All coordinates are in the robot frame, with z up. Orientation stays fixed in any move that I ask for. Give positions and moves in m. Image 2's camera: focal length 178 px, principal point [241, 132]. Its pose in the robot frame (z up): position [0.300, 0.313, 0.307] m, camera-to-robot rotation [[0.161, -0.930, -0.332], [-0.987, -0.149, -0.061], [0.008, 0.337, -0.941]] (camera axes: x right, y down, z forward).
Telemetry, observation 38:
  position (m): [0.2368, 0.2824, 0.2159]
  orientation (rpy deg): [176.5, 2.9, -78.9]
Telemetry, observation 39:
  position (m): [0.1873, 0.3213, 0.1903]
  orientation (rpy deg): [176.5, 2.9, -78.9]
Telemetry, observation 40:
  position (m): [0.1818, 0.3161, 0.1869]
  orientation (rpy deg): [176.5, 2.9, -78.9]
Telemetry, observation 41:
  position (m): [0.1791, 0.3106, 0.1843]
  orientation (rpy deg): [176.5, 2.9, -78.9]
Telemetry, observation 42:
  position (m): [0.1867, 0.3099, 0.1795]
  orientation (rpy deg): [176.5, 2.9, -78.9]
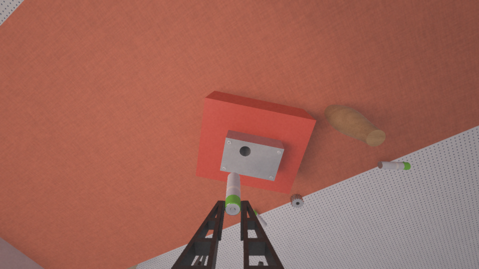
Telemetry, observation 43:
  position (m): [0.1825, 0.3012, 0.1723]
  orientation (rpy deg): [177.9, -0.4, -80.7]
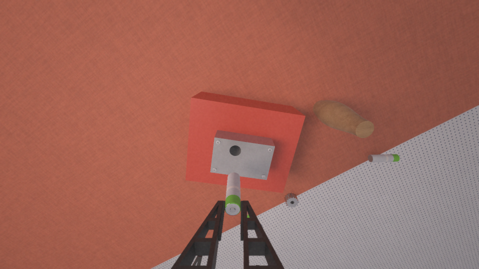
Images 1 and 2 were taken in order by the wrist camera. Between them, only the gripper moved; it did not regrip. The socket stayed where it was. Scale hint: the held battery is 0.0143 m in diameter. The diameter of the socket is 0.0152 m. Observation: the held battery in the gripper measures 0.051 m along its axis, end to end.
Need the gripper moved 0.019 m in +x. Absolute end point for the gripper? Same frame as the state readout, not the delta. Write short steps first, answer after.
Now at [0.1825, 0.3012, 0.1723]
Move by [0.0190, 0.0000, 0.0000]
x: 0.1825 + 0.0190 = 0.2015
y: 0.3012 + 0.0000 = 0.3012
z: 0.1723 + 0.0000 = 0.1723
=> [0.2015, 0.3012, 0.1723]
